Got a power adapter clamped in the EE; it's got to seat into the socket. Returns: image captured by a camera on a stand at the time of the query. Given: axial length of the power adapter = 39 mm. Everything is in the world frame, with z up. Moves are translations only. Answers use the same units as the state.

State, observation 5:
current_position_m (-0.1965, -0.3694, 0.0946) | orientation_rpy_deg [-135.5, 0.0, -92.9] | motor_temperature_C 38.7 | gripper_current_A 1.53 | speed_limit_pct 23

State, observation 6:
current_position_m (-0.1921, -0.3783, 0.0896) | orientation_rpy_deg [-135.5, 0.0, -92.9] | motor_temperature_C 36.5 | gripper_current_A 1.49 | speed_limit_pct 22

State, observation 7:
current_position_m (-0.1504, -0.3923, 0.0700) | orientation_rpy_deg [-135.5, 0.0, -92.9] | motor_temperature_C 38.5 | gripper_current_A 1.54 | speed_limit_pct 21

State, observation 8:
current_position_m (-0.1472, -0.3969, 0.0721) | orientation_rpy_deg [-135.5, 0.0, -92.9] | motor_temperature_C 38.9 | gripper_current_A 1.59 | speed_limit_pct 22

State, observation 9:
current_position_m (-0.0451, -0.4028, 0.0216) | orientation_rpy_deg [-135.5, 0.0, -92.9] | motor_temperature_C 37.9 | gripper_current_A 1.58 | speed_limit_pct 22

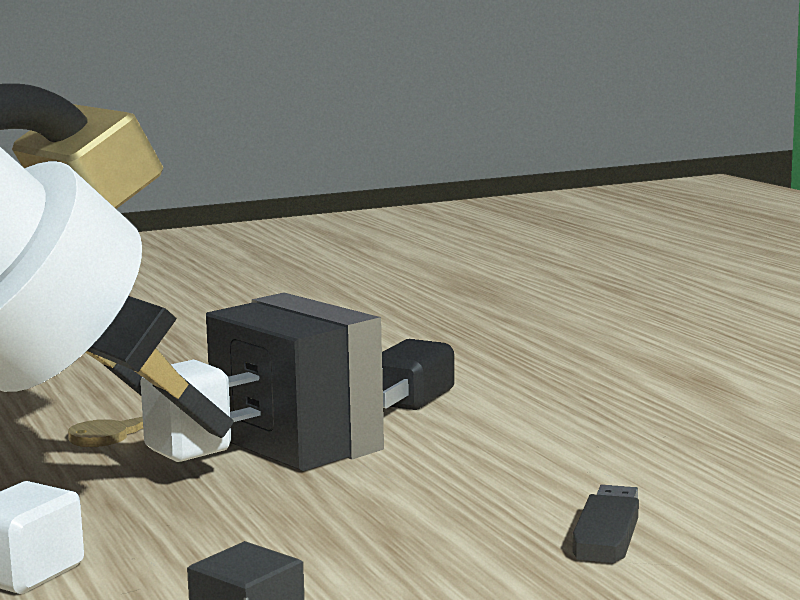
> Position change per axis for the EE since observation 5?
(0.1514, -0.0334, -0.0730)

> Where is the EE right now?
(-0.0451, -0.4028, 0.0216)
